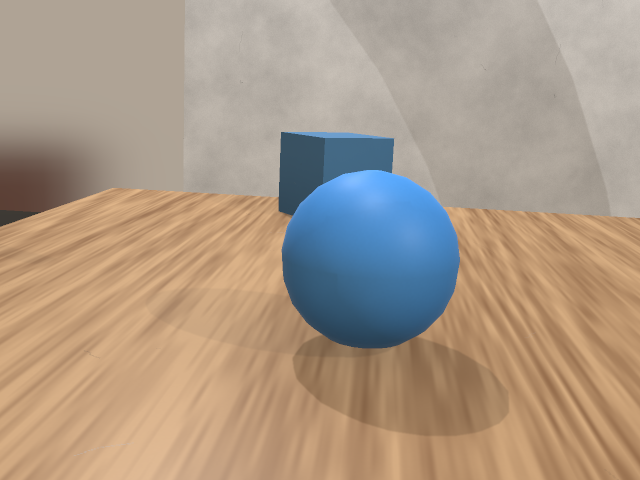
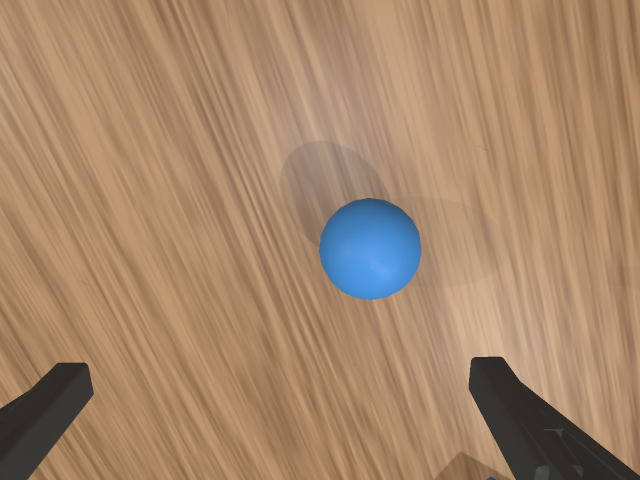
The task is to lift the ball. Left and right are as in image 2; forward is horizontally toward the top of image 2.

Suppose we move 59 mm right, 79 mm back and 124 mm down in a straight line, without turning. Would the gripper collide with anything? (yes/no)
no
